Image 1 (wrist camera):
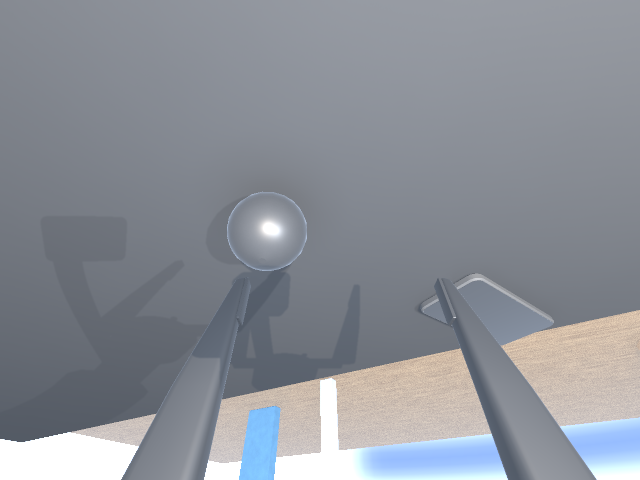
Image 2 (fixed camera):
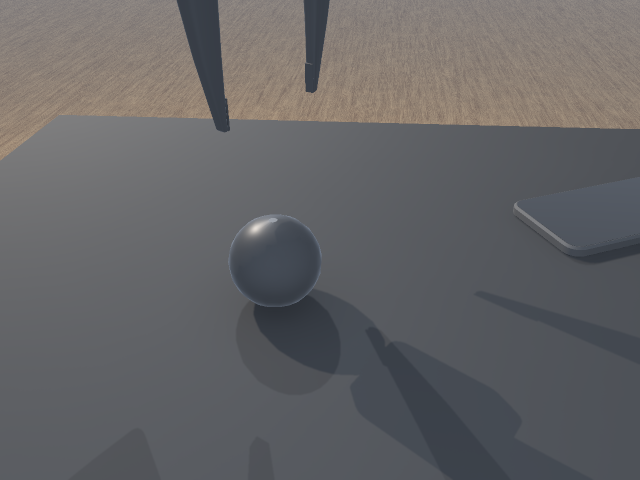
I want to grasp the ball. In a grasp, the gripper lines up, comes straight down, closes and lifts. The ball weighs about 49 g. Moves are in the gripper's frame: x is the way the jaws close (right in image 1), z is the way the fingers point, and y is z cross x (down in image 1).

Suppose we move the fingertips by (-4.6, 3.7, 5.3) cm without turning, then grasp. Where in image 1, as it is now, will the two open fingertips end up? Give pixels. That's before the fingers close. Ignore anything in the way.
(203, 250) and (324, 250)

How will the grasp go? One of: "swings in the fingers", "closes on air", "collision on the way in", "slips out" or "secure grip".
slips out

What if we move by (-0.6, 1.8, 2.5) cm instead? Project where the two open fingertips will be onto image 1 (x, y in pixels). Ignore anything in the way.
(252, 263) and (399, 263)

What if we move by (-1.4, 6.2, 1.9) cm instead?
(249, 317) and (374, 318)

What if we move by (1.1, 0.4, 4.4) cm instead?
(286, 220) and (429, 221)

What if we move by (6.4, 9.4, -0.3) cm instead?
(372, 375) and (493, 375)
